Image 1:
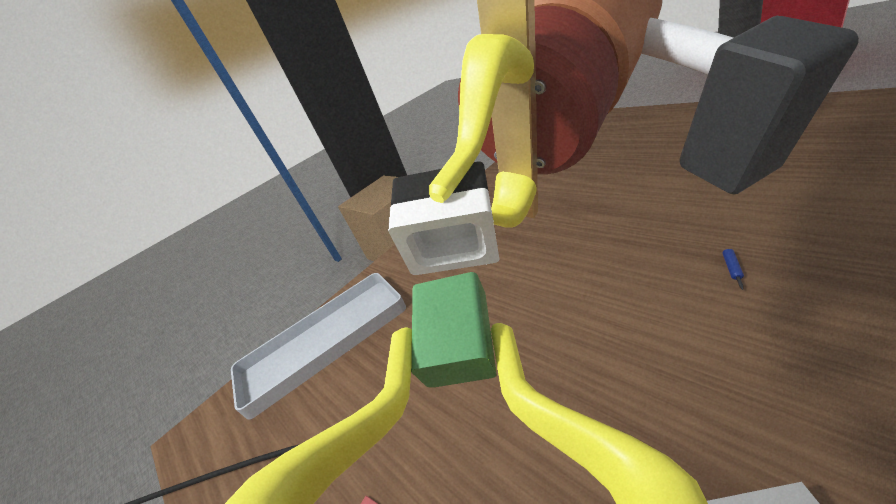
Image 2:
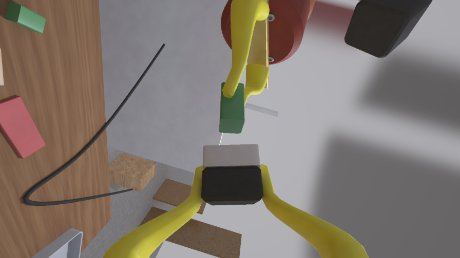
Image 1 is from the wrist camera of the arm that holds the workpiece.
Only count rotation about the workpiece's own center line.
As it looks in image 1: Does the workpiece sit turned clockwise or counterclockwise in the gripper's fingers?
counterclockwise
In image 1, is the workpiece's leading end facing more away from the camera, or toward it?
away
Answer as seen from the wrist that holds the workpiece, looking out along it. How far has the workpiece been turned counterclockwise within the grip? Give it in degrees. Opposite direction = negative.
16
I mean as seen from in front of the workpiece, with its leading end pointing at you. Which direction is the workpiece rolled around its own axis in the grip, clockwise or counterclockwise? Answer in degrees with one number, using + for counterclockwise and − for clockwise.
-16
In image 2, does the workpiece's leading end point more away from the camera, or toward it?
toward
